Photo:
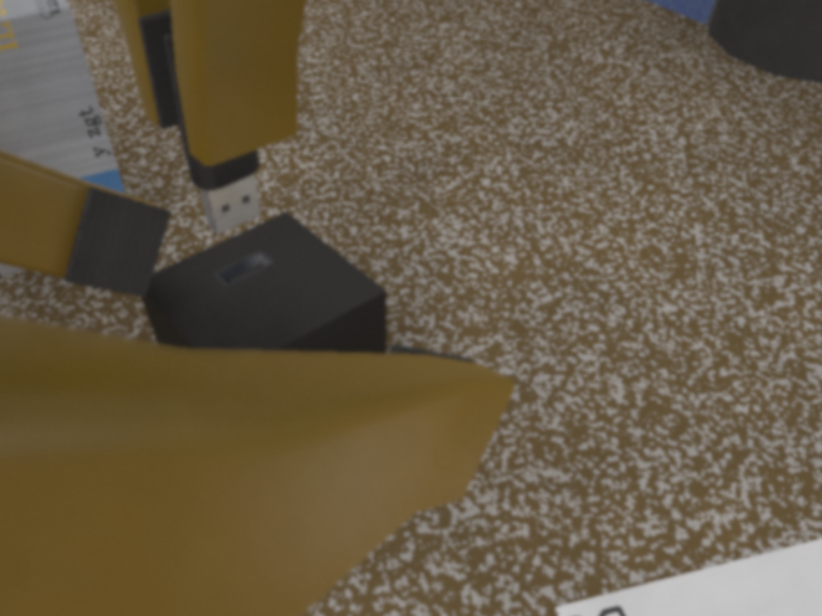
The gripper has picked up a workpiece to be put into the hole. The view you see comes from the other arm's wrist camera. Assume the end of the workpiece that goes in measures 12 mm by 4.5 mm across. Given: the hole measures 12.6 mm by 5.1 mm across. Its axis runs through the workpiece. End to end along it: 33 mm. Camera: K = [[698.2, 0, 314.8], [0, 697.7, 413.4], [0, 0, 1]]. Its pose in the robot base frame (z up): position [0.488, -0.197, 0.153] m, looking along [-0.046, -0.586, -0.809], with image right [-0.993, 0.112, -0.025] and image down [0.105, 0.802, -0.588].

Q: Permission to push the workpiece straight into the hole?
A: Yes. It's lined up and straight, so guide it straight in.
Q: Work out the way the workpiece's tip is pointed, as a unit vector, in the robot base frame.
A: [-0.04, 0.08, -1.00]
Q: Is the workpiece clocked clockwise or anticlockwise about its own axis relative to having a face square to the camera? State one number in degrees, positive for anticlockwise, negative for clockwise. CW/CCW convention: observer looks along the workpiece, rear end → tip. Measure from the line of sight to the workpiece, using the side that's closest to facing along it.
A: 24.6
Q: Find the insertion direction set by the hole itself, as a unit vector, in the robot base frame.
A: [-0.04, 0.08, -1.00]
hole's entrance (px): (244, 268)
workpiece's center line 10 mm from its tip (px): (227, 182)
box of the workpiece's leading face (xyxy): [207, 207, 261, 235]
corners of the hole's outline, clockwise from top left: (217, 273), (259, 253), (270, 262), (227, 283)
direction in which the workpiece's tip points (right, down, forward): [0.07, 0.64, 0.76]
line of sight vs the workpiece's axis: 56.6°
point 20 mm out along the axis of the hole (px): (230, 197)
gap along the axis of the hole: 14 mm
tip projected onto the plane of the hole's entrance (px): (244, 268)
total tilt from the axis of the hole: 0.2°
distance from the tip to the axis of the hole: 0 mm
